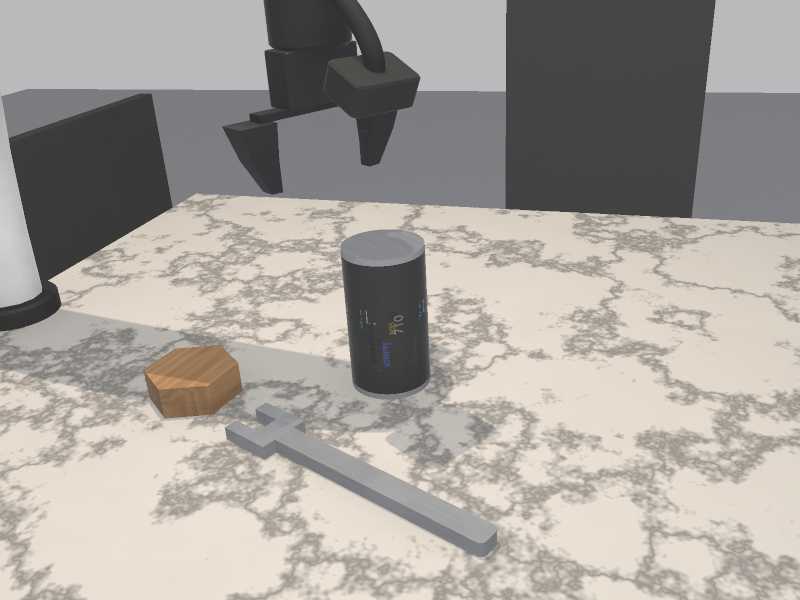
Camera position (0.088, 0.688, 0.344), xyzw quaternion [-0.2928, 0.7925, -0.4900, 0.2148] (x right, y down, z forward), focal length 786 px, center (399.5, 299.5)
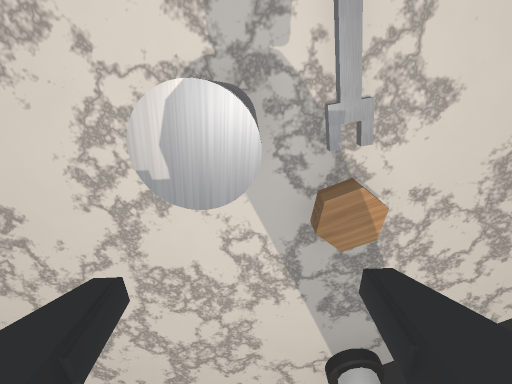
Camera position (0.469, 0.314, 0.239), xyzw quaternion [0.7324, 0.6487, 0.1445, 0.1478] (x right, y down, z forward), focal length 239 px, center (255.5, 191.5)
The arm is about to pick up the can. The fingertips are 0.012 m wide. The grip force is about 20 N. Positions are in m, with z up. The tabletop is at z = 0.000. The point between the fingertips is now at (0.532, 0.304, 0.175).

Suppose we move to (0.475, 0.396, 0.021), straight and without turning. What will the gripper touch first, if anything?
The can

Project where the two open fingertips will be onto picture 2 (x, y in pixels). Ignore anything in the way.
(299, 83) and (397, 80)

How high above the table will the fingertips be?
0.021 m

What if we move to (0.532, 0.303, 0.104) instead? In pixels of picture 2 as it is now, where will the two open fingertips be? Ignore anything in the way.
(180, 201) and (312, 196)

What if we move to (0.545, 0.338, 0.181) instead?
(228, 319) and (465, 311)

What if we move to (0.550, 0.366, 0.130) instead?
(288, 238) and (439, 233)

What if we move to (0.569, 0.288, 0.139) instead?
(151, 292) and (301, 287)
